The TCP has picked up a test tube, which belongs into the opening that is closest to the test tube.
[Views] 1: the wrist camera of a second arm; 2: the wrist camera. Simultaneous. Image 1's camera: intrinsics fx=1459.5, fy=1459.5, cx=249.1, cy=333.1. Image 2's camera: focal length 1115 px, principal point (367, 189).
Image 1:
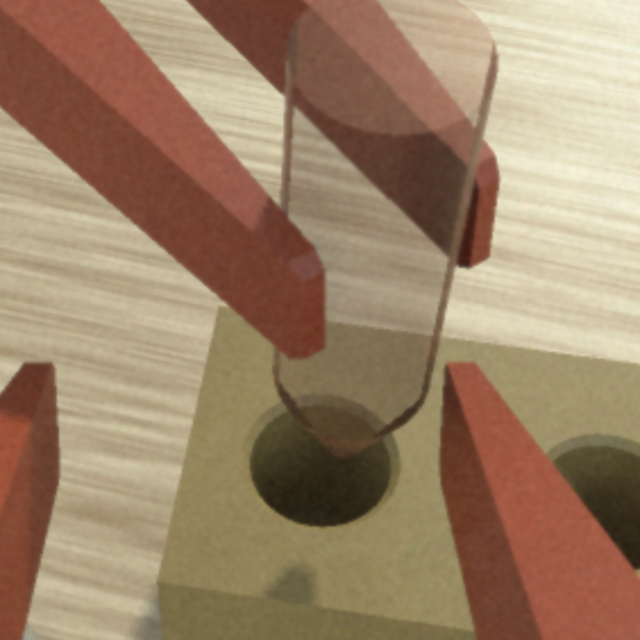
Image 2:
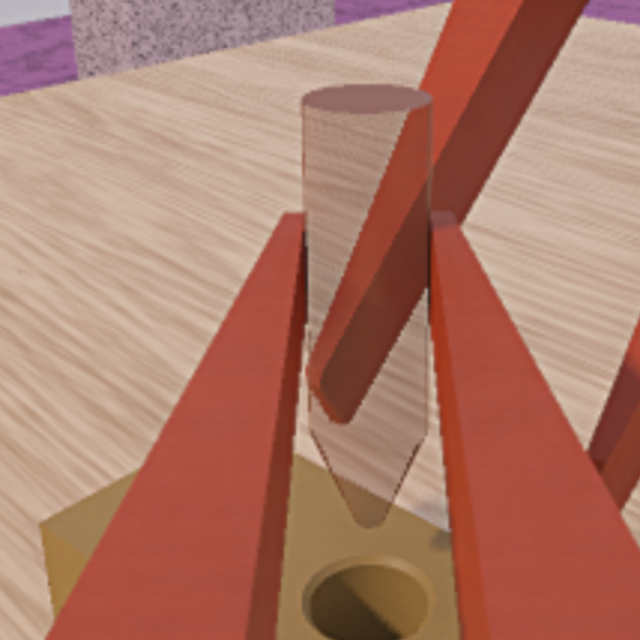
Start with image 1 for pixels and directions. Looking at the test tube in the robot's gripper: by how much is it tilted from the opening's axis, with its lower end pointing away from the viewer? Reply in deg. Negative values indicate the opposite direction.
+2

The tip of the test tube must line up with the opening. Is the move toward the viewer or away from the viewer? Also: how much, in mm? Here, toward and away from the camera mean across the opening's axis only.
away, 3.9 mm

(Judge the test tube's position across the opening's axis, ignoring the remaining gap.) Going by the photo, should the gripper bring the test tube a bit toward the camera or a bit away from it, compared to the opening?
A bit away from the camera, 3.9 mm.
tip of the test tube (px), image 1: (342, 441)
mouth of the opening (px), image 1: (320, 460)
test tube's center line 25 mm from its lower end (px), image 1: (356, 333)
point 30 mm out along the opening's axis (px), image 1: (333, 330)
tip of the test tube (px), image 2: (369, 519)
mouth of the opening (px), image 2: (368, 598)
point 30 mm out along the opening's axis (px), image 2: (362, 437)
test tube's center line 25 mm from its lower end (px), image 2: (368, 380)
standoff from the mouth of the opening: 11.6 mm
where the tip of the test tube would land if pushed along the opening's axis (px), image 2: (371, 578)
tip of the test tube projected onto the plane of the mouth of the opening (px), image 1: (337, 486)
